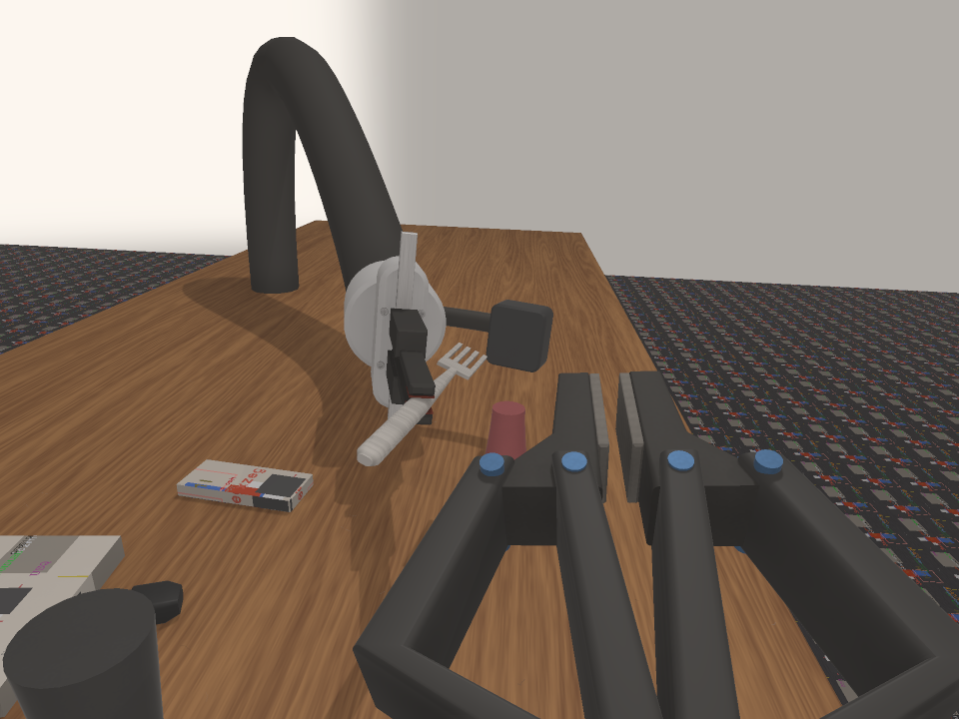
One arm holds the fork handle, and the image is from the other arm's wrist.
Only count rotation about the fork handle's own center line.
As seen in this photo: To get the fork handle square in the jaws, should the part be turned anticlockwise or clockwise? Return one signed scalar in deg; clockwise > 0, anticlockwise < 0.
-17
